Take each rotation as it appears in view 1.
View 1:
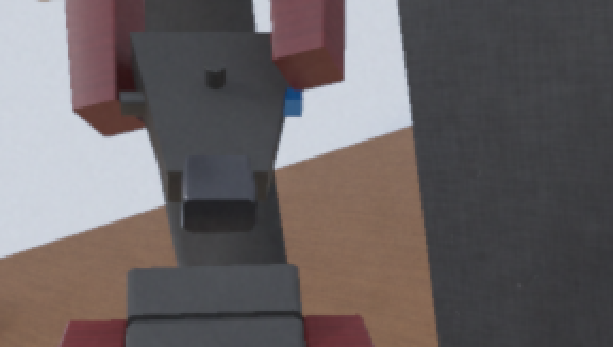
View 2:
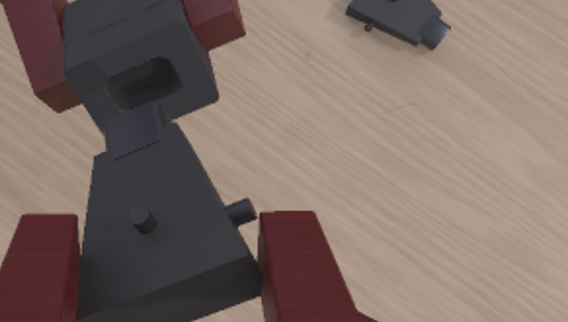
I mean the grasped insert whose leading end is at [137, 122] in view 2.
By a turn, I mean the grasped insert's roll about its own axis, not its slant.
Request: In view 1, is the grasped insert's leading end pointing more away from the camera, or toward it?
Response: toward
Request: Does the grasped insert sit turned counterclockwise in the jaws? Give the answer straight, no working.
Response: no
